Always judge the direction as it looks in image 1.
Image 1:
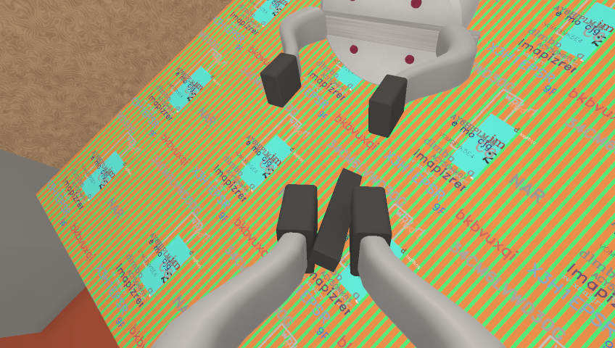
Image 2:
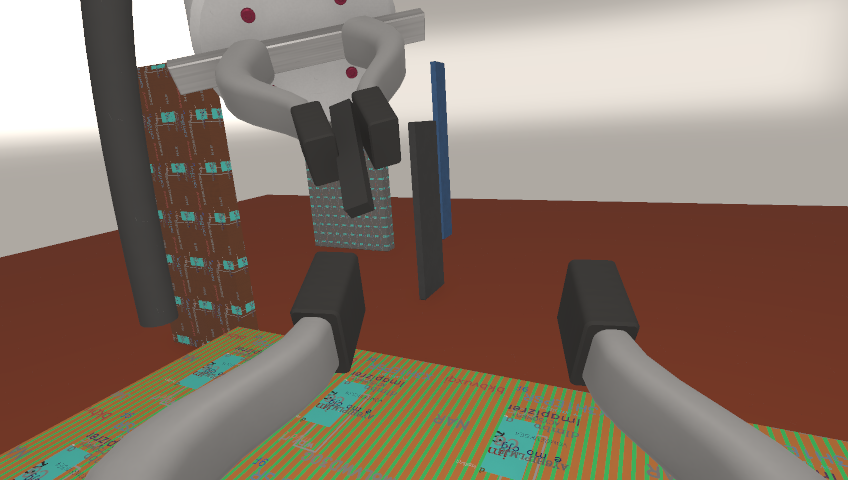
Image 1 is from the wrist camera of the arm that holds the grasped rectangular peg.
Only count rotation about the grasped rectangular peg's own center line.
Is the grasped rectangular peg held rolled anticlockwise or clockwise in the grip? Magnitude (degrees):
19 degrees clockwise
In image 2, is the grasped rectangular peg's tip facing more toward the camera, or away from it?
toward
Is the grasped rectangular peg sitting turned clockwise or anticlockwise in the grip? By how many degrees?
19 degrees clockwise
